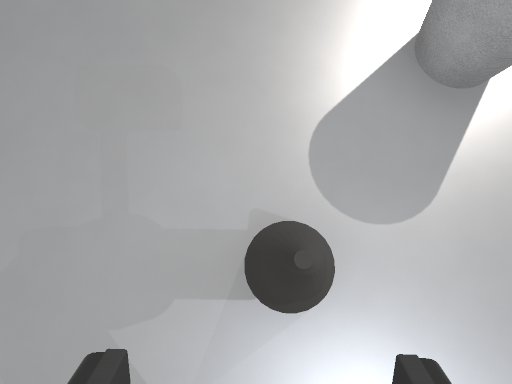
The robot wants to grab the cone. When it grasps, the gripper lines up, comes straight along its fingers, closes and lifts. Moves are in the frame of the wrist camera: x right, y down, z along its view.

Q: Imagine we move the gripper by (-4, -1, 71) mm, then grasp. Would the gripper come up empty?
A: Yes.

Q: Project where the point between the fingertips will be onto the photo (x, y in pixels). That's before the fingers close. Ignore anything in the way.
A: (252, 297)

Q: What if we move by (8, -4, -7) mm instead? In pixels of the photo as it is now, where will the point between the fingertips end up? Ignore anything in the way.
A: (289, 368)

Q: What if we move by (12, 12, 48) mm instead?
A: (286, 340)

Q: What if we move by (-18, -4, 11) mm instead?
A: (207, 342)

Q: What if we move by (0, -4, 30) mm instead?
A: (260, 321)

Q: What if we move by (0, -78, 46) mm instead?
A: (259, 141)

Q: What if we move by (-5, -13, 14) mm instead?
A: (246, 311)
